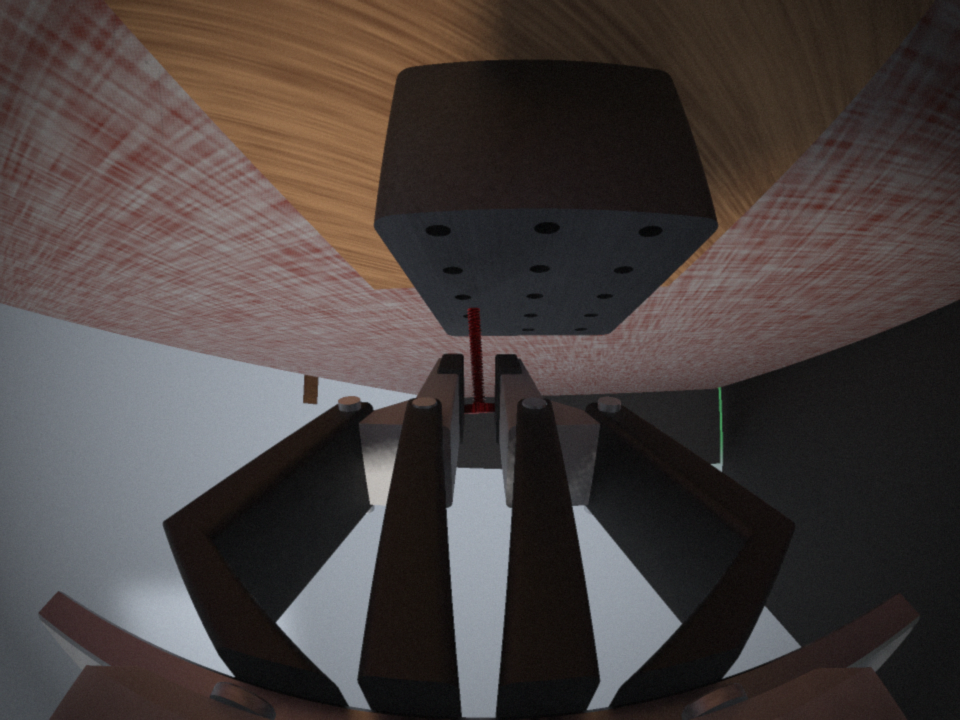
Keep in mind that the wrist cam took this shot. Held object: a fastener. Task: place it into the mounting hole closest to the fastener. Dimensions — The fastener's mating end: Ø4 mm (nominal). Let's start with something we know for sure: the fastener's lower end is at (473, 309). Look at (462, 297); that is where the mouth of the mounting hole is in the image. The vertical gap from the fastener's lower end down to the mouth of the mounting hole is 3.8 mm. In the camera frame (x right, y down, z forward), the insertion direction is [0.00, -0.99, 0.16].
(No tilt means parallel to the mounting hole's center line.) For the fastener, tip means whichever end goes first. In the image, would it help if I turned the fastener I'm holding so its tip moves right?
Yes
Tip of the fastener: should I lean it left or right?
Right.
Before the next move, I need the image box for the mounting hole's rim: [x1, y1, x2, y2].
[454, 294, 471, 299]
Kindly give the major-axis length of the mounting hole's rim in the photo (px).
17
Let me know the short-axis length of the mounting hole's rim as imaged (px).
5
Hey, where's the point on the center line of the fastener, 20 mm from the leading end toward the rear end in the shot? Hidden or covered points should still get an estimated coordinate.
(477, 373)
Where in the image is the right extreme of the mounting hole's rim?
(471, 297)
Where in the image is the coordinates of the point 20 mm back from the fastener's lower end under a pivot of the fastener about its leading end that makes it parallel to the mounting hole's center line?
(473, 373)
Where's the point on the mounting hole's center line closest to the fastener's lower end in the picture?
(462, 309)
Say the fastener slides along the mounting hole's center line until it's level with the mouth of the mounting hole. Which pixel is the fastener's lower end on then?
(473, 297)
